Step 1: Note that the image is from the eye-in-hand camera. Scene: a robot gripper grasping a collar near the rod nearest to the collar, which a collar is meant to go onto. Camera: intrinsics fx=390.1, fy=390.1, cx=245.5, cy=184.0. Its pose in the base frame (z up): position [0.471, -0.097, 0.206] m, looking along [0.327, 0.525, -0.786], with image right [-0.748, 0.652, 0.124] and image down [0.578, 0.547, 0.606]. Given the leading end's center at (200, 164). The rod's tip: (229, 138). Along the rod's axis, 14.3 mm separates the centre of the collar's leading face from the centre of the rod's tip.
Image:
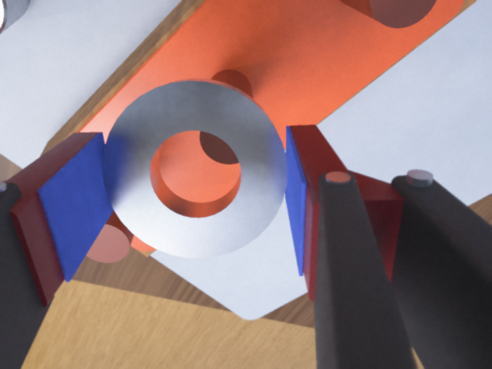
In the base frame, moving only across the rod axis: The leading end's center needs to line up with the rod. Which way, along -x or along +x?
-x
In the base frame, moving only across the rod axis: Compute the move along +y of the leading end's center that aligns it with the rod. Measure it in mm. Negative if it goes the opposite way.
4.5
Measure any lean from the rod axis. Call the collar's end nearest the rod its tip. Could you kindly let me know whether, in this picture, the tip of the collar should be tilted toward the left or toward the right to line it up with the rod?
The tip should be tilted toward the left.
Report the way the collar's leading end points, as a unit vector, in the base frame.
[0.14, 0.32, -0.94]
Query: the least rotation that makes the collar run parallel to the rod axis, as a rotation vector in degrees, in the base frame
[-11, 8, 1]
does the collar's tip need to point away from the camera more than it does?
no
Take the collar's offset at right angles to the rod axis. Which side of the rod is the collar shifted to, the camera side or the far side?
The far side, 3.1 mm.
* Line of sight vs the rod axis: 25°
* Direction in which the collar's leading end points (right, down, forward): [-0.02, -0.31, 0.95]
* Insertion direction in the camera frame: [-0.03, -0.53, 0.85]
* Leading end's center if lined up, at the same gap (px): (229, 157)
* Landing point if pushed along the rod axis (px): (202, 144)
